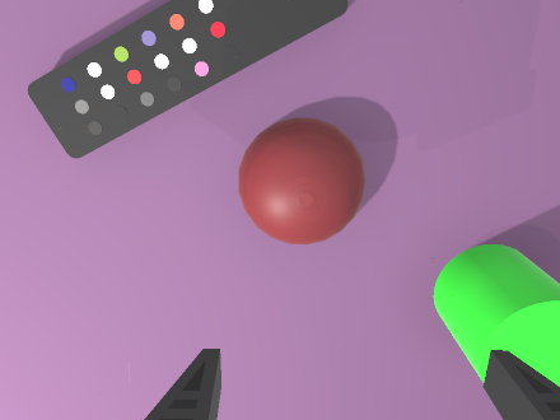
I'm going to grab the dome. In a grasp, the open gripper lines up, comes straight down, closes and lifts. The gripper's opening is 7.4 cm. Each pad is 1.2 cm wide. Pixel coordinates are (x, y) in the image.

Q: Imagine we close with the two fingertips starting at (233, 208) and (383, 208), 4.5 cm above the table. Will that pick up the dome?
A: No.
